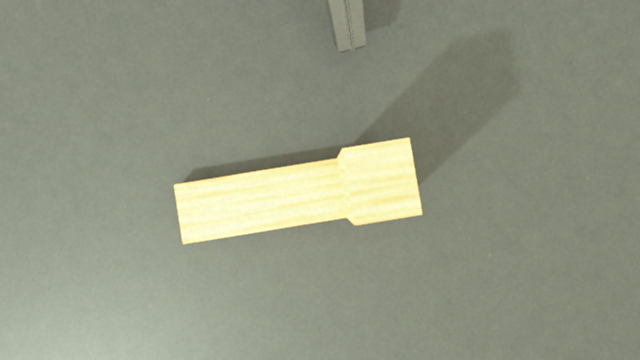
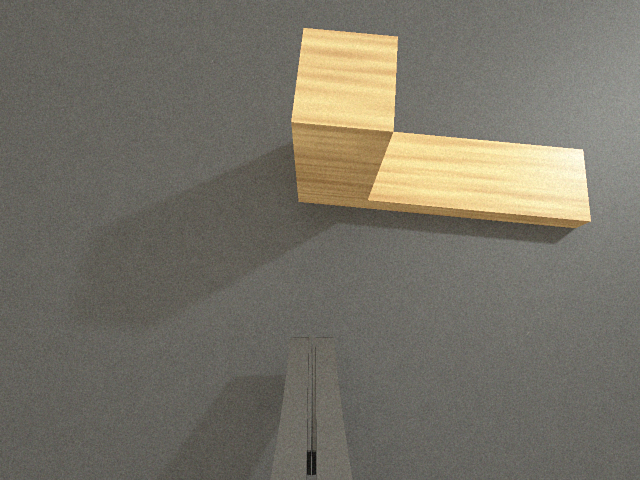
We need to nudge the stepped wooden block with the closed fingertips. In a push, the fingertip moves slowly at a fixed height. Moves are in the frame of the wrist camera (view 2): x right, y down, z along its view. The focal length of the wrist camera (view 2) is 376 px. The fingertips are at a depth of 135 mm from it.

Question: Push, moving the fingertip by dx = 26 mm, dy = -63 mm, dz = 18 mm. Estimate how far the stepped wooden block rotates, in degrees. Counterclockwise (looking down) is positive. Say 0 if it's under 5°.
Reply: 0
